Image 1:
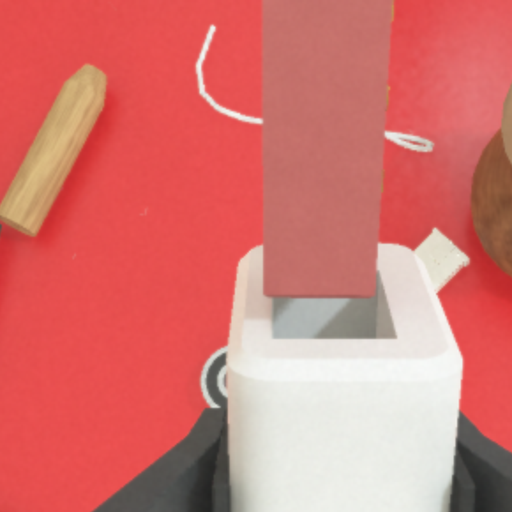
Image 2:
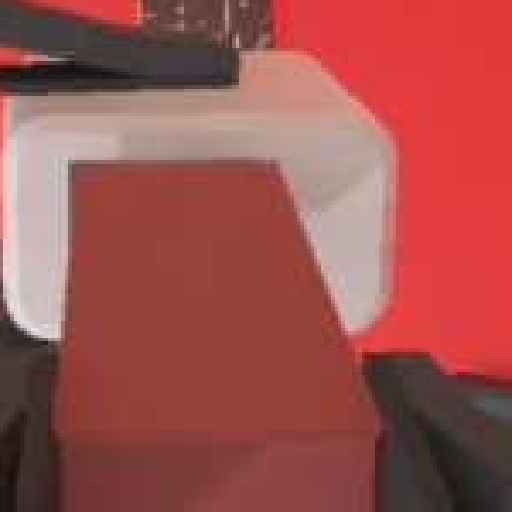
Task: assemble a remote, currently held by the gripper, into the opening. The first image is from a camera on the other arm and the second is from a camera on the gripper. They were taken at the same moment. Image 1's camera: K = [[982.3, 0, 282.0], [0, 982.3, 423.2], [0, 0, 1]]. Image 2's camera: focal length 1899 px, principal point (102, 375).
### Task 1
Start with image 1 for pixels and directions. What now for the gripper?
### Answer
Tilt the remote's back end 2.7 degrees away from the camera, pivoting on its tip. Move the remote 2.4 mm right. Then guide it straight in.
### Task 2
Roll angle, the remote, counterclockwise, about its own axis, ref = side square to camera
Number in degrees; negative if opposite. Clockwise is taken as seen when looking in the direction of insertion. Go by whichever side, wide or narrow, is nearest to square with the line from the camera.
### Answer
+2.2
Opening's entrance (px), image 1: (329, 301)
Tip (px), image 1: (316, 264)
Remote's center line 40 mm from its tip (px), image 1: (322, 5)
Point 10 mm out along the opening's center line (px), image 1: (330, 244)
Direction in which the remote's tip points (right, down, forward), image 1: [-0.01, 0.86, 0.50]
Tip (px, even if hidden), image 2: (176, 216)
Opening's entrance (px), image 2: (173, 221)
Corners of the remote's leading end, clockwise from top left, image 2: (82, 167), (271, 166), (268, 264), (83, 264)
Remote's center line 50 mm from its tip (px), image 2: (188, 306)
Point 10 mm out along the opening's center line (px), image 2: (178, 236)
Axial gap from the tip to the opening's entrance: 6.6 mm
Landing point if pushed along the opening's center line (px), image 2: (173, 206)
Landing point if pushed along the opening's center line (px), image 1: (315, 301)
